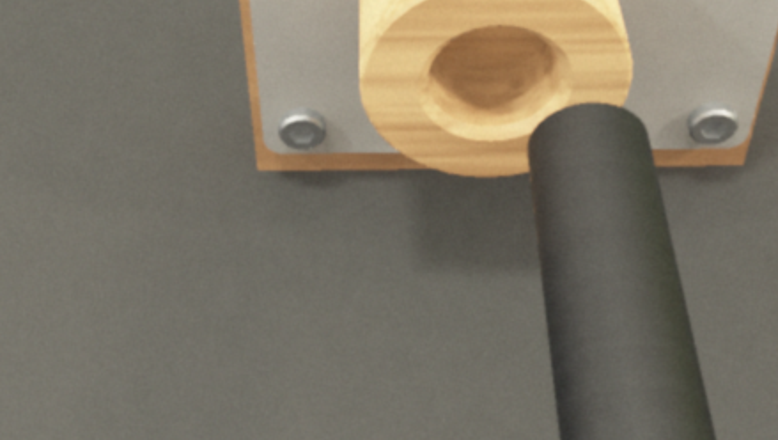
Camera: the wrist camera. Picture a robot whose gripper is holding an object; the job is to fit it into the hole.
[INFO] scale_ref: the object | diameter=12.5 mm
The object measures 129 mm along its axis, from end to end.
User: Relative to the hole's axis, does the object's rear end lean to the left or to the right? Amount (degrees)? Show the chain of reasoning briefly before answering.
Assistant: Tip at [587, 146]
30 mm back along its center line: [629, 395]
If it were straight, that would be at [637, 395]
The difference has a component of 8.0 px to the left
At about 12.01 px/mm, that's 8.0 / 12.01 = 0.7 mm
Its rear end leans asin(0.7 / 30) = 1° that way, so its tip points to the right
Final answer: Left, 1°

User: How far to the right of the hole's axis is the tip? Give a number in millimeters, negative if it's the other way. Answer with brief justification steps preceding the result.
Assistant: Tip at [587, 146], hole at [495, 85]
Gap along the axis ≈ 9.3 mm
Pushed straight in, it lands at [575, 86]
Its miss has a component of 79.3 px to the right
Scale that way ≈ 9.27 px/mm
Offset = 79.3 / 9.27 = 8.6 mm
Final answer: +8.6

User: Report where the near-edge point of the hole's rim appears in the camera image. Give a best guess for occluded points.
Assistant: [485, 35]

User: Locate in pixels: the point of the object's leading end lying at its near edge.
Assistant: [581, 102]

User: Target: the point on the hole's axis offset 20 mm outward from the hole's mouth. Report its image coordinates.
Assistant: [512, 223]

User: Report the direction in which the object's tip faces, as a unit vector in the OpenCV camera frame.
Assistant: [0.04, -0.67, 0.74]
